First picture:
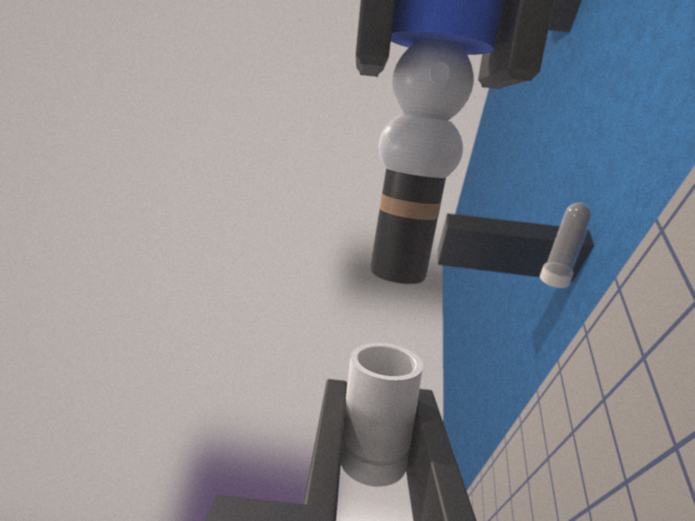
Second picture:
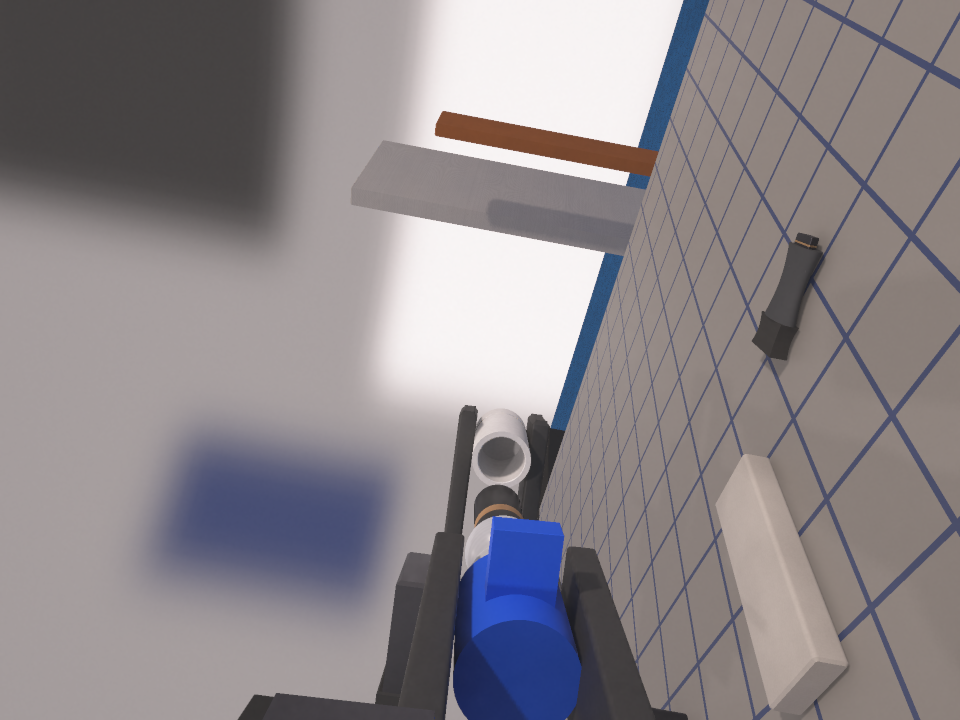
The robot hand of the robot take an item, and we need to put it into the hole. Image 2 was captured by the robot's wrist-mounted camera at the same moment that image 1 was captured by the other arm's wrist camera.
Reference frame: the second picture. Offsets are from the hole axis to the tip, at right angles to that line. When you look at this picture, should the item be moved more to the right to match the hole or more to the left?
right

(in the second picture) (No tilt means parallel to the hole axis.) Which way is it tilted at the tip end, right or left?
left

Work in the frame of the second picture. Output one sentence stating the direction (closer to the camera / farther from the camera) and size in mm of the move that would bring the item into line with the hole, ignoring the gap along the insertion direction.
Move it 4.2 mm closer to the camera.

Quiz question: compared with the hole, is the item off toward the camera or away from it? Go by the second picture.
Away from it
